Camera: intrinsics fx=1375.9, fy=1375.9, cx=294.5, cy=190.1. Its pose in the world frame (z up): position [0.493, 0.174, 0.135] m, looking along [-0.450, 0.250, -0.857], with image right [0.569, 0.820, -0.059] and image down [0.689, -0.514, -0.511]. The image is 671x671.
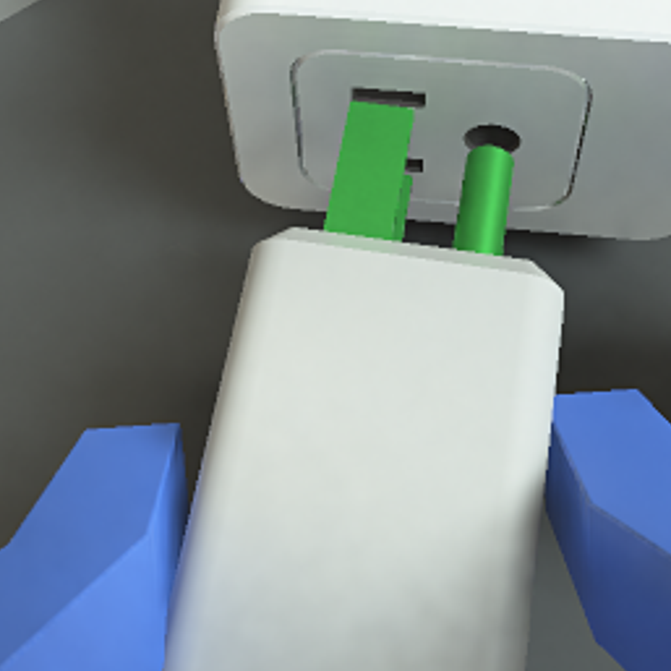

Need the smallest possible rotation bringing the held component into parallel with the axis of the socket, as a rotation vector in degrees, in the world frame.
[0, 0, 3]
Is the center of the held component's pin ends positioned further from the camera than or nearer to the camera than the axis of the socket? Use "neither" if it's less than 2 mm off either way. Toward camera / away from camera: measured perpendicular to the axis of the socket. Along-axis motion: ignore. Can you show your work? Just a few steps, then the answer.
Tip at [432, 147], socket at [436, 135]
Gap along the axis ≈ 4.5 mm
Pushed straight in, it lands at [436, 111]
Its miss has a component of 24.3 px nearer to the camera
Scale that way ≈ 5.29 px/mm
Offset = 24.3 / 5.29 = 4.6 mm
Answer: Nearer
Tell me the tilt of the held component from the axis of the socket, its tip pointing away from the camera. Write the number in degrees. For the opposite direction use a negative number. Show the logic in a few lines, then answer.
Tip at [432, 147]
50 mm back along its center line: [348, 647]
If it were straight, that would be at [380, 651]
The difference has a component of 0.9 px further from the camera
At about 2.66 px/mm, that's 0.9 / 2.66 = 0.3 mm
Its back end leans asin(0.3 / 50) = 0° that way
Answer: 0
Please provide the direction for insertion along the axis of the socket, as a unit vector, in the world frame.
[-0.74, 0.68, 0.00]
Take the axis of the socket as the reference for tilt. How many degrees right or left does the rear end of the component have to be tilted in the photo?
3° right.
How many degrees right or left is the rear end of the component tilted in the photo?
3° left.
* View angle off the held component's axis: 58°
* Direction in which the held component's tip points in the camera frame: [0.19, -0.85, 0.49]
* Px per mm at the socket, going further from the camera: 5.2
